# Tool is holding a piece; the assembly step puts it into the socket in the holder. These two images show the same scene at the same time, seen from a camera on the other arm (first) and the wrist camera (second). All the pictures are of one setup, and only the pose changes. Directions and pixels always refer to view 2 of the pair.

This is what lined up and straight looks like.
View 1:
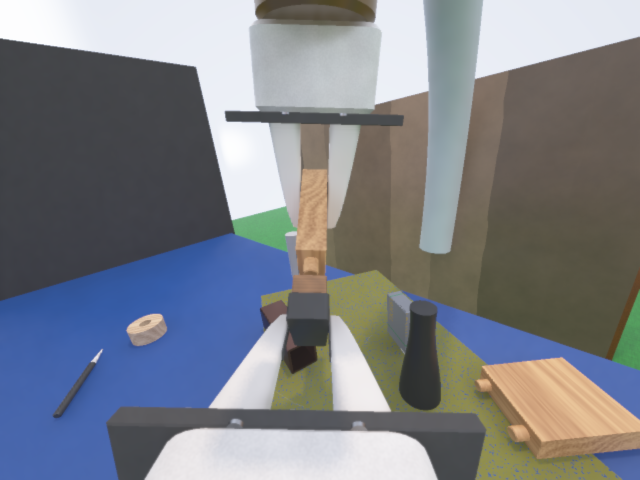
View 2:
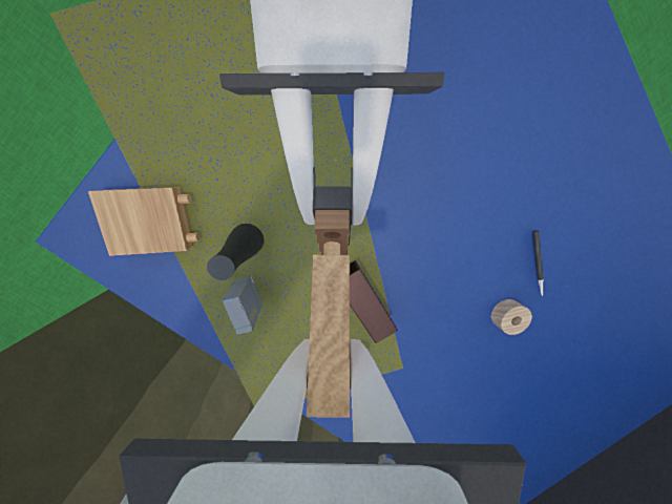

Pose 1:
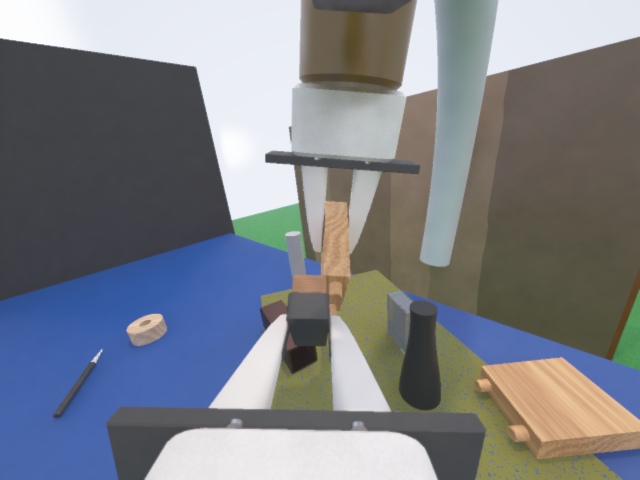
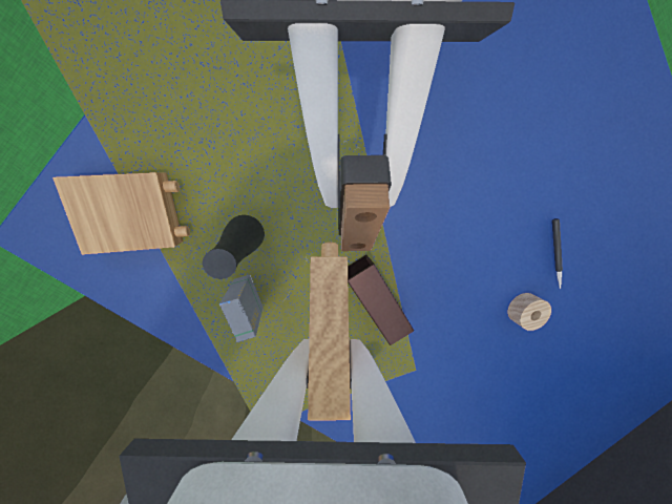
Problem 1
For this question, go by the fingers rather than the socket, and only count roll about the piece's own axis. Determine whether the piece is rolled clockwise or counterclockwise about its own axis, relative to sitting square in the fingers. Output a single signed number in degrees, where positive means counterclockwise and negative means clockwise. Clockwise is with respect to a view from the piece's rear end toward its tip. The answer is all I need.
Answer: 0
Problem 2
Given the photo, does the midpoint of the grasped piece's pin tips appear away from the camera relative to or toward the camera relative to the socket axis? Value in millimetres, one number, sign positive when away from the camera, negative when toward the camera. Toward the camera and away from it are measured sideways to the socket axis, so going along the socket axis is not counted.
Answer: 25
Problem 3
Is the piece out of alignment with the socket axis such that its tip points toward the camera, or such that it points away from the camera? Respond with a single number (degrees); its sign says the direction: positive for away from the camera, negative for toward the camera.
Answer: -3
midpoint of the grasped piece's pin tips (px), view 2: (331, 253)
